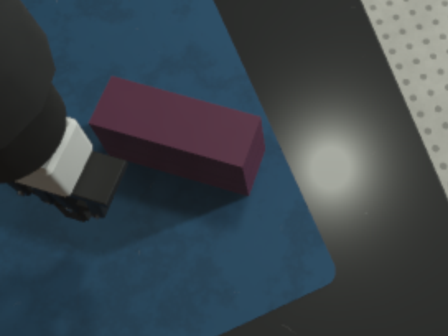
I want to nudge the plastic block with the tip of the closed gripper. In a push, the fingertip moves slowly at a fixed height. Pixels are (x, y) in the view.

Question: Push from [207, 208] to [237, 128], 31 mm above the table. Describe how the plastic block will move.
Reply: It slides, and turns counterclockwise by about 35° (seen from above).

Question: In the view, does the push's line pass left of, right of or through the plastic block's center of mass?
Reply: Right of it

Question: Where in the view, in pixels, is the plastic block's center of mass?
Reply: [181, 137]

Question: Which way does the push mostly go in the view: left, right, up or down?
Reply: up
